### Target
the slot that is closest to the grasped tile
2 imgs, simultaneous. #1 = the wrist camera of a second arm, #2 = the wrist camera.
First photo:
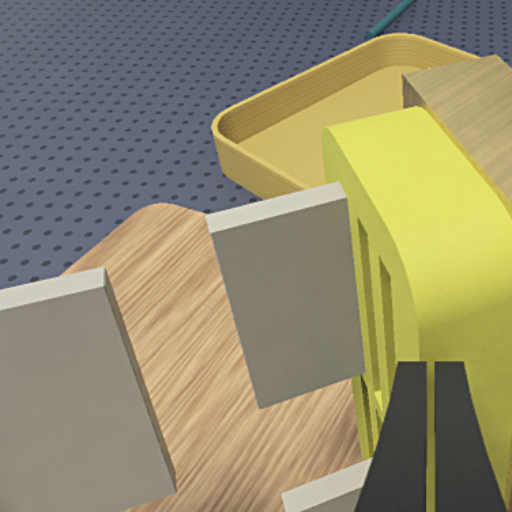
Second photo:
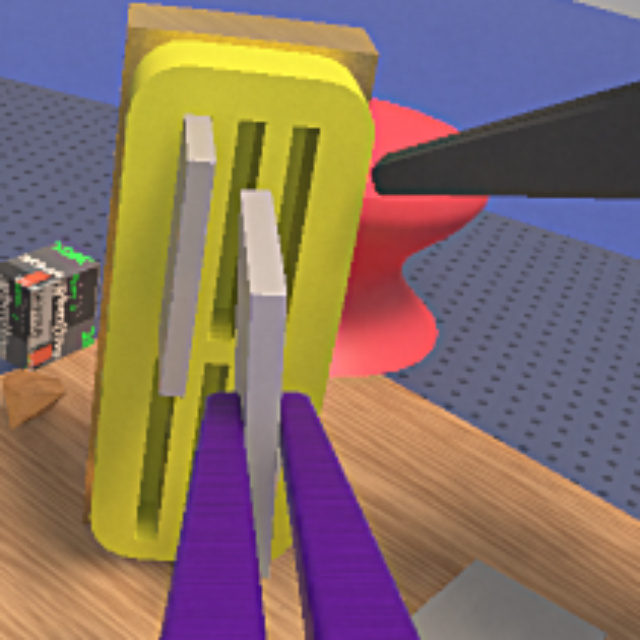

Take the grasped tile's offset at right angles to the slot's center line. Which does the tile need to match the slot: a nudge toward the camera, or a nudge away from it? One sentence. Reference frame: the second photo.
It needs a nudge away from the camera.
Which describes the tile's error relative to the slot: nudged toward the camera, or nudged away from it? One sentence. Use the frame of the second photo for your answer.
It's nudged toward the camera.
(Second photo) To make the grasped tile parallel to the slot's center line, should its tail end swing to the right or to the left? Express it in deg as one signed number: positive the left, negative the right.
-1
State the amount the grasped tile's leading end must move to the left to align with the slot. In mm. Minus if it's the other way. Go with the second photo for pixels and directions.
0.4
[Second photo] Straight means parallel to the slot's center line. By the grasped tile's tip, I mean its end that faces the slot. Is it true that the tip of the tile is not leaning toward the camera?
Yes
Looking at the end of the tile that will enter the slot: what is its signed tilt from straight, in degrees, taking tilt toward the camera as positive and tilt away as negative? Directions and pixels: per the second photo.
-2°
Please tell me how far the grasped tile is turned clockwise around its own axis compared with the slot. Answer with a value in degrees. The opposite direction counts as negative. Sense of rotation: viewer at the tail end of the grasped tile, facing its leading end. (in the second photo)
-6
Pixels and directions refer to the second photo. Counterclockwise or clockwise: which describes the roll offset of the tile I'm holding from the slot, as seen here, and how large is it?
Counterclockwise, 6°.
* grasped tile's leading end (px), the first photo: (144, 390)
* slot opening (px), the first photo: (371, 323)
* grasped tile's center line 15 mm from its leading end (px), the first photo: (46, 418)
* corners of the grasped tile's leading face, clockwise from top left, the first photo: (105, 266), (175, 470), (177, 492), (104, 285)
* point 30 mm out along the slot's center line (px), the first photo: (209, 377)
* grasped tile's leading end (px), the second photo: (250, 323)
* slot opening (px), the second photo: (236, 236)
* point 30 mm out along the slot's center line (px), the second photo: (245, 305)
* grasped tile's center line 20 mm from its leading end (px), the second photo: (255, 381)
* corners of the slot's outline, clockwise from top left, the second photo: (239, 119), (266, 122), (233, 343), (208, 341)
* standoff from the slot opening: 40.3 mm
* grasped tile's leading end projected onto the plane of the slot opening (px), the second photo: (237, 227)
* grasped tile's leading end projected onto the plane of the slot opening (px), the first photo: (370, 317)
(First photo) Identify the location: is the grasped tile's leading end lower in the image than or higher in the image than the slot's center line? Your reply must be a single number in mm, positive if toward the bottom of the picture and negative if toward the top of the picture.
-1.3
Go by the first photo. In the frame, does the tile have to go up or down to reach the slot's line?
It has to go down in the frame.
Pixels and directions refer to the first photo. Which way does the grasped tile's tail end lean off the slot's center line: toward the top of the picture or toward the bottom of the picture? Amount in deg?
up, 2°
